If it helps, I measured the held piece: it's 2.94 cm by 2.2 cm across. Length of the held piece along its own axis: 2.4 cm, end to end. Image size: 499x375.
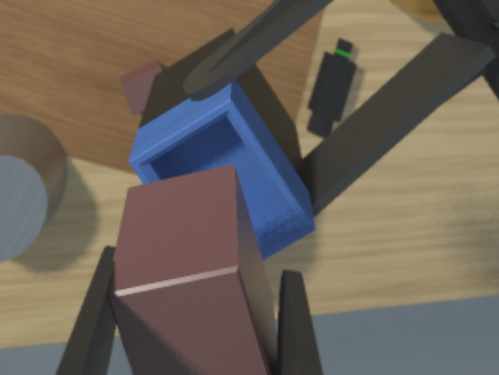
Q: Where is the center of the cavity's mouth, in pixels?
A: (220, 196)
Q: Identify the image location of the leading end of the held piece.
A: (200, 239)
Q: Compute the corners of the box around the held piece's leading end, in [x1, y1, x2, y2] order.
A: [131, 165, 269, 310]
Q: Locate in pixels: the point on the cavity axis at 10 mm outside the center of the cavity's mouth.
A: (219, 224)
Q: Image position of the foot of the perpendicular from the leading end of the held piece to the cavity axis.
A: (217, 288)
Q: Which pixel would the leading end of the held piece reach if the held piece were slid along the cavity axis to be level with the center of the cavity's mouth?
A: (207, 156)
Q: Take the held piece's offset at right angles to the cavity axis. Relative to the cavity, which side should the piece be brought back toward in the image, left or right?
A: Right
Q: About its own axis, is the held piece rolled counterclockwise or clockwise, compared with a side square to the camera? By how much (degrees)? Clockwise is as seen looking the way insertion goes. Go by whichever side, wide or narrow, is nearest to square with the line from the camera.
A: Counterclockwise, 17.3 deg
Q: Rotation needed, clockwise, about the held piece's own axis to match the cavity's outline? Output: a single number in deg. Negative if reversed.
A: -18.2
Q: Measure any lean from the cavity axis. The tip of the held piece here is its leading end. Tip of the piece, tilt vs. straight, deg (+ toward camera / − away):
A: 5.6°
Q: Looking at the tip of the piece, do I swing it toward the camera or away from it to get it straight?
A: Away
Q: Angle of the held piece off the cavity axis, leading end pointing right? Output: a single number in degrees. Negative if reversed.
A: -2.1
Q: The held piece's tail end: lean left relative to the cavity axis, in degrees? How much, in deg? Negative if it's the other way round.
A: -2.1
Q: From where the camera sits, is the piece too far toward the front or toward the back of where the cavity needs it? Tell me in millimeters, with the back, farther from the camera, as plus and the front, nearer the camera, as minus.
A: -9.8 mm
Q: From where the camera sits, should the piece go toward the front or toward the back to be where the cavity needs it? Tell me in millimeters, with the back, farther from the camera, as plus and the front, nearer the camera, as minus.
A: +9.8 mm
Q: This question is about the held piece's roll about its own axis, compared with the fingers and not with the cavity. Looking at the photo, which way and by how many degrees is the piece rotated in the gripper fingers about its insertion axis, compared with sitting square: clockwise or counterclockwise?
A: counterclockwise, 19.4°
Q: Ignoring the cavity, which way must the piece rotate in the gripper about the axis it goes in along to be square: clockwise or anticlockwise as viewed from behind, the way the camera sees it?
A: clockwise
